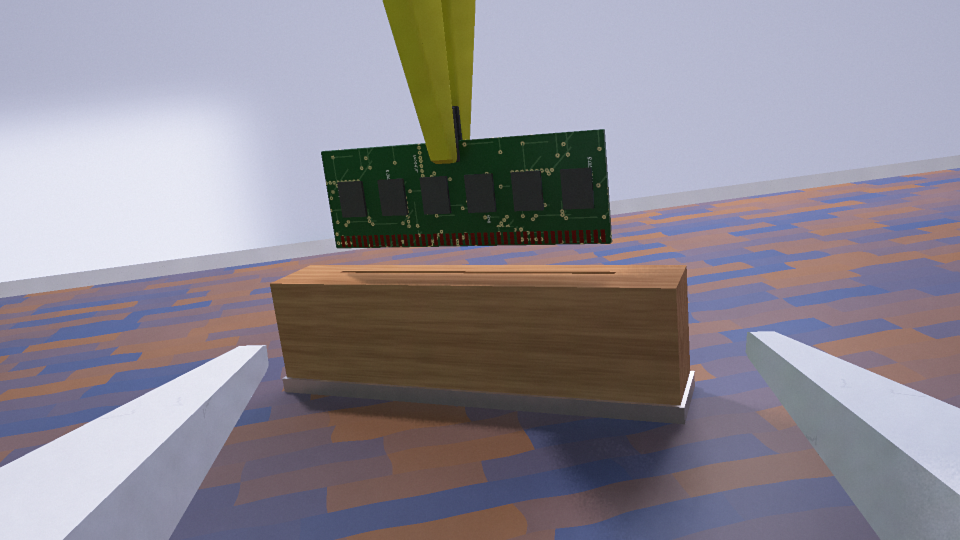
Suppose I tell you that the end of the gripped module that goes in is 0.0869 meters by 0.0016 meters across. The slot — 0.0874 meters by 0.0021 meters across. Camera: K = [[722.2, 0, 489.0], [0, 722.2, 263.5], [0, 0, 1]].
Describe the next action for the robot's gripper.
It's lined up and straight, so slide it straight in.
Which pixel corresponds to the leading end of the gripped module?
[464, 245]
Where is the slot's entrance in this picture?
[467, 272]
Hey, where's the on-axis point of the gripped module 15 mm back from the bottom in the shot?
[458, 194]
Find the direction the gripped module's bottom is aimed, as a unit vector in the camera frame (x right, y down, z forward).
[0.11, 0.96, 0.24]
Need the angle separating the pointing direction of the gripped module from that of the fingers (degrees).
0
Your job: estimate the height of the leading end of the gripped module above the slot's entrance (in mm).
8
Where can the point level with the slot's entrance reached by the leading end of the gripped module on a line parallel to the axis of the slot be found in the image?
[467, 272]
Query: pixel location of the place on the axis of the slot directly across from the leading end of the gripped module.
[464, 245]
